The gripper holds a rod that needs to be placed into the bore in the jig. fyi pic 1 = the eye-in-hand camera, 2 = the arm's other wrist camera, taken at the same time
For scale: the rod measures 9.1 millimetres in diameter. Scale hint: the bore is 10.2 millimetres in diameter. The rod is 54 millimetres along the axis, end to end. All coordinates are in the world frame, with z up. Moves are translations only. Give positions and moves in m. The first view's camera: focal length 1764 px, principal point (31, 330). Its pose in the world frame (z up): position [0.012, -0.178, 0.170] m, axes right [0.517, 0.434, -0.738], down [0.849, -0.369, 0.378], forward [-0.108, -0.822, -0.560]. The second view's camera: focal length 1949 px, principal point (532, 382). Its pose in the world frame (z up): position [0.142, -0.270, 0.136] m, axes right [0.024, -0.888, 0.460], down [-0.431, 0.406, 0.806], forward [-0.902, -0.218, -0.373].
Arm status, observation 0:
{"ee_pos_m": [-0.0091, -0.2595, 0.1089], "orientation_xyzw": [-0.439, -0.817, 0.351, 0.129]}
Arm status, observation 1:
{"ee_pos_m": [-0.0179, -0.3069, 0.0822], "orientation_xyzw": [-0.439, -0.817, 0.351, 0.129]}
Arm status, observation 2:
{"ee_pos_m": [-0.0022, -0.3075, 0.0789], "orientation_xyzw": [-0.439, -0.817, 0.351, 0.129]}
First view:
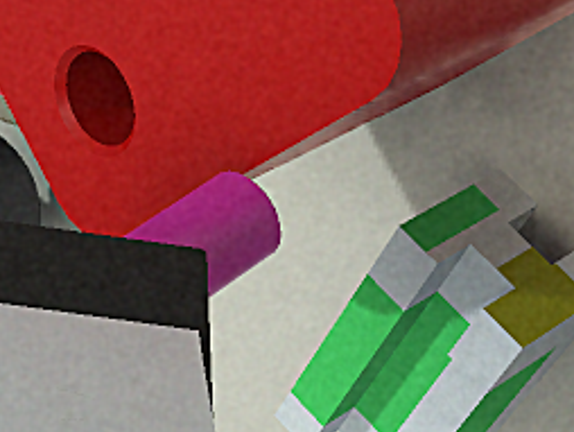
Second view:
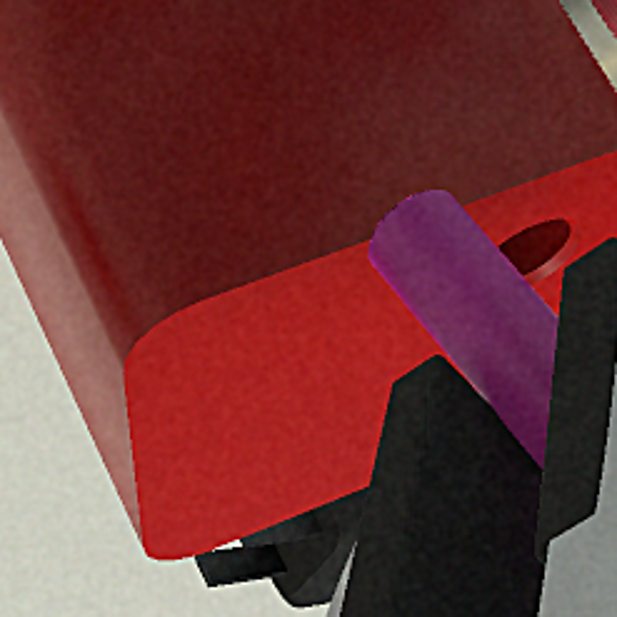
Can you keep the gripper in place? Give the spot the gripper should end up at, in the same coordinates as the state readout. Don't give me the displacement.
[-0.0022, -0.3075, 0.0789]

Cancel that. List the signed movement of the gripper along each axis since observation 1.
[0.0157, -0.0006, -0.0033]

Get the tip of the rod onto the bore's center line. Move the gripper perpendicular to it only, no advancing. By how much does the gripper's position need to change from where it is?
[-0.0193, -0.0131, 0.0000]
